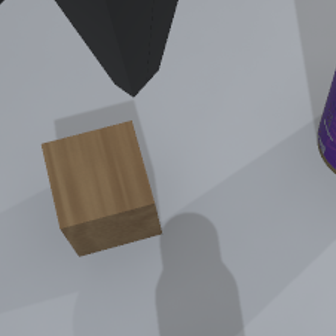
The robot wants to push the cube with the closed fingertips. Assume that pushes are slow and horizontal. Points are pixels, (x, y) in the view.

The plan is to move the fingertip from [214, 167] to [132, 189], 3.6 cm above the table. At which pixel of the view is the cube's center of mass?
[104, 191]

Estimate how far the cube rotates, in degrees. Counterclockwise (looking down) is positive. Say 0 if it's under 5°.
-17
